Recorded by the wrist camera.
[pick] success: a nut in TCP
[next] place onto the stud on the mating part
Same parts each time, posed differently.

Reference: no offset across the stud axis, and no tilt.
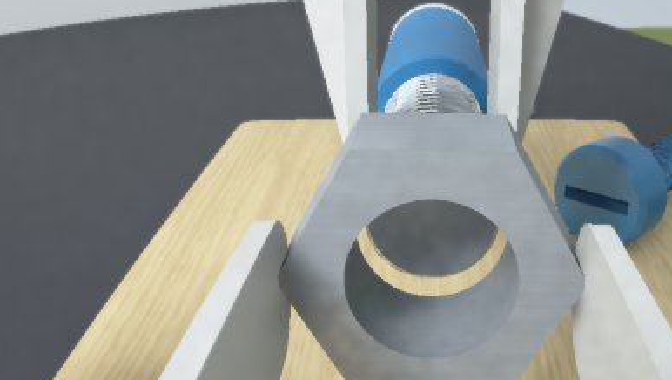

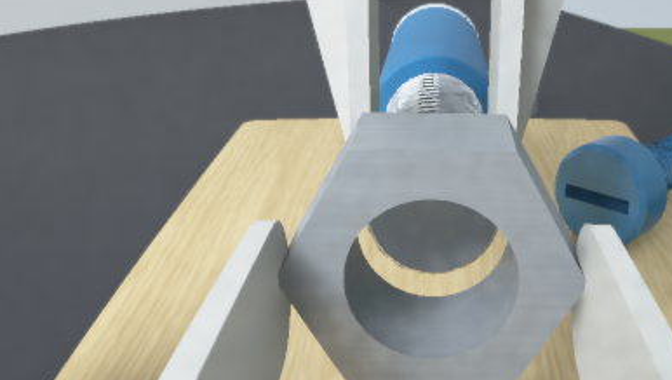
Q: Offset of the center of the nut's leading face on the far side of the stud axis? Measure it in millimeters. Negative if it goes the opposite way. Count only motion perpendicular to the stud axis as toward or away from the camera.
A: 0
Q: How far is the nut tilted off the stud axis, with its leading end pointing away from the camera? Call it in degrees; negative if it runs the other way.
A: +0.1
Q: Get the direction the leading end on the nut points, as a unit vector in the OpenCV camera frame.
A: [0.02, -0.43, 0.90]

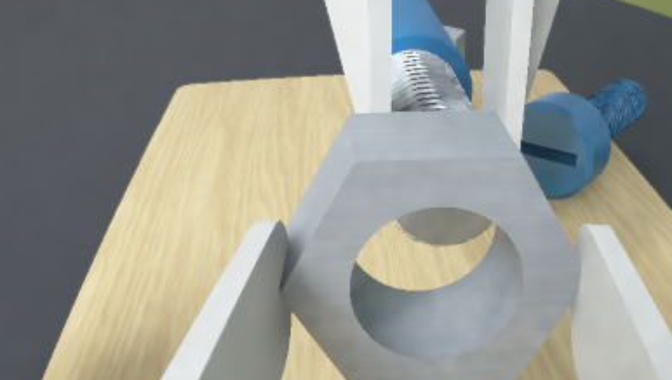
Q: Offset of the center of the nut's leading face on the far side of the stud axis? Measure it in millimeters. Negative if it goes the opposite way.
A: -5
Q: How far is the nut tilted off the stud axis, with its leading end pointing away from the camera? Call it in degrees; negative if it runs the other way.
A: 0.0
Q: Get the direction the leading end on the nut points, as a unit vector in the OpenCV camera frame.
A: [-0.12, -0.50, 0.86]
